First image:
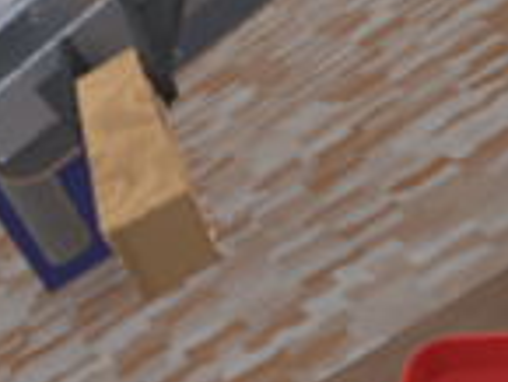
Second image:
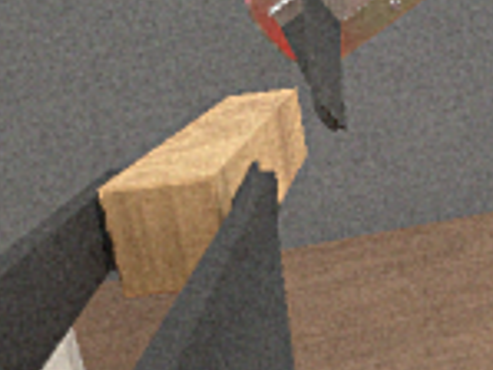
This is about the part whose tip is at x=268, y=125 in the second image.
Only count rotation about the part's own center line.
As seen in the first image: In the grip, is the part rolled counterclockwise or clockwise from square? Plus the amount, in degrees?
7° clockwise
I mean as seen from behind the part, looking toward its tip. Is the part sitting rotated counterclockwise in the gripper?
Yes
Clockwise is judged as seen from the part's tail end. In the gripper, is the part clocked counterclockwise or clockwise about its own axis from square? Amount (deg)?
7° counterclockwise
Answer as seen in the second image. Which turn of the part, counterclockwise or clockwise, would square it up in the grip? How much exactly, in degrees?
7° clockwise
